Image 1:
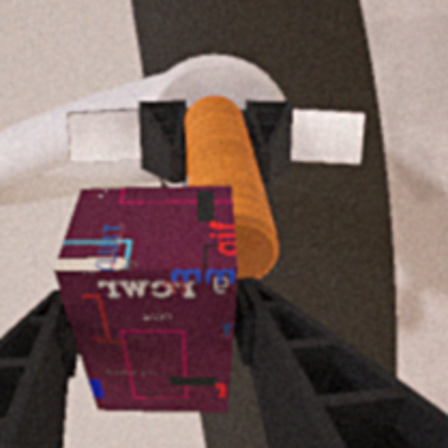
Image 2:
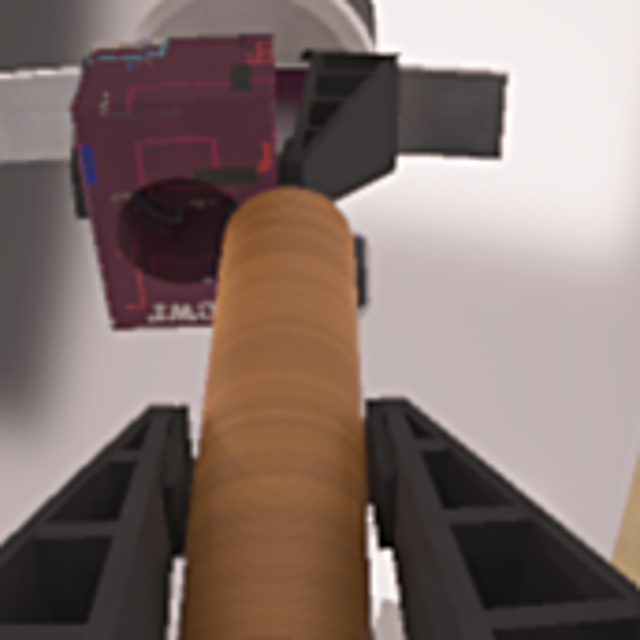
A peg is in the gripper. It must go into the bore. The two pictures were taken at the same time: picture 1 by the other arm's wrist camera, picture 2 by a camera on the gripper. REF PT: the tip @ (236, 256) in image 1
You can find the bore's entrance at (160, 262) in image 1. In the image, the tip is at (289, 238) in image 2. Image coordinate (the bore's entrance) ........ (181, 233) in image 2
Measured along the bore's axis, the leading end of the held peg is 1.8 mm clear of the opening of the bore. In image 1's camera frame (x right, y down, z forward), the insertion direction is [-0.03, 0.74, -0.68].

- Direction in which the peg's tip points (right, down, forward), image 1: [0.03, 0.71, -0.71]

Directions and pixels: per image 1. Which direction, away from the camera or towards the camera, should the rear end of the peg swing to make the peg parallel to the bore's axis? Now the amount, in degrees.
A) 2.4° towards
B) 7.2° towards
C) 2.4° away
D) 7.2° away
A

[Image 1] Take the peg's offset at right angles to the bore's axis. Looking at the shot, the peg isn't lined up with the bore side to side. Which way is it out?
Right

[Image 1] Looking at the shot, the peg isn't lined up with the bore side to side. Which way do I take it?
Left
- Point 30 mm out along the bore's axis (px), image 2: (168, 359)
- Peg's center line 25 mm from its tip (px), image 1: (227, 199)
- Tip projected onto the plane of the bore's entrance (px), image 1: (236, 261)
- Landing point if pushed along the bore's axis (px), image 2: (289, 231)

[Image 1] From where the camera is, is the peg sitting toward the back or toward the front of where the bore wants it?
front

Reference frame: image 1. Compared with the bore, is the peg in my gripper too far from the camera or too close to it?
It's too close to the camera.
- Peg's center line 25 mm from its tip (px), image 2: (285, 336)
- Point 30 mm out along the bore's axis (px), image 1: (167, 191)
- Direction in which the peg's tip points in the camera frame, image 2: [-0.01, -0.73, 0.68]

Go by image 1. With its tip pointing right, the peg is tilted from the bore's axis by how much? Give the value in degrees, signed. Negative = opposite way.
3.0

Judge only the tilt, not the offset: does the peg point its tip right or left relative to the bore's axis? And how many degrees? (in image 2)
3.3° right

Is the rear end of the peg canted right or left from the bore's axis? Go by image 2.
Left
